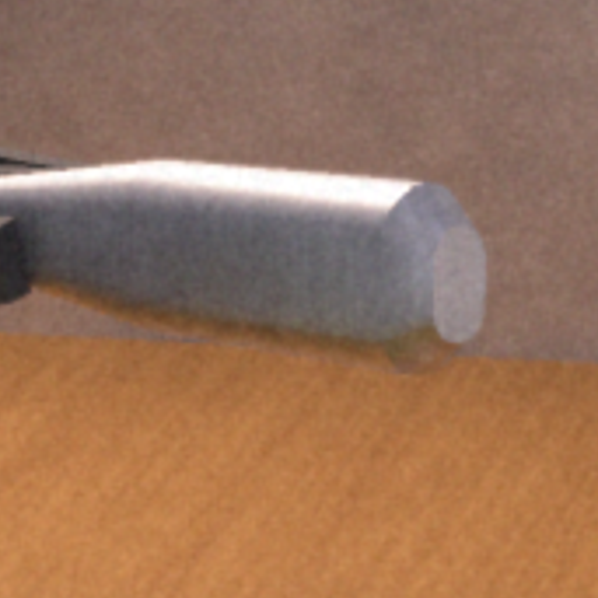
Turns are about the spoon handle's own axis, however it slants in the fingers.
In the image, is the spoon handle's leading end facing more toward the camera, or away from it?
toward
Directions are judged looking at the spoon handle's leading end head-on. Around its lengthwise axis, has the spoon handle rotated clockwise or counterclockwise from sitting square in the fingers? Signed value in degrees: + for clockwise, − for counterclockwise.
15
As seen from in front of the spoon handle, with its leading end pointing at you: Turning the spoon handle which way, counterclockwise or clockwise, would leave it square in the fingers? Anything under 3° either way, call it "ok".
counterclockwise
